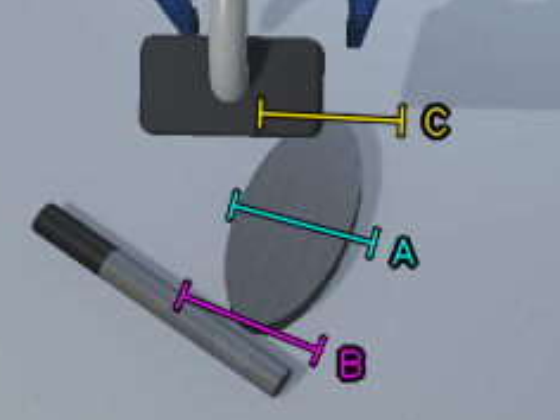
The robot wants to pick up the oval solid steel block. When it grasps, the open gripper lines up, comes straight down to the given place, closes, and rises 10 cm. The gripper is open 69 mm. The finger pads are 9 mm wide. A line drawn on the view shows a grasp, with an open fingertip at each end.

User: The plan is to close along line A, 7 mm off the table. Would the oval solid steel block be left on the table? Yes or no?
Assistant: No
